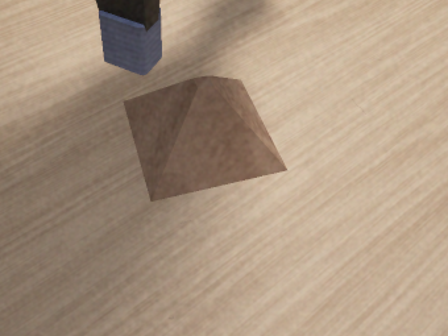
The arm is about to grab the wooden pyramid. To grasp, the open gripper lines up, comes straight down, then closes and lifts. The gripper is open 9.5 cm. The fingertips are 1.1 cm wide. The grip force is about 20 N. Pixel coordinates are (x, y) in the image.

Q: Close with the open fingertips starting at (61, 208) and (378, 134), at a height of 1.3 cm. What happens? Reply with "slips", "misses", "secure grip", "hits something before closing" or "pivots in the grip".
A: misses
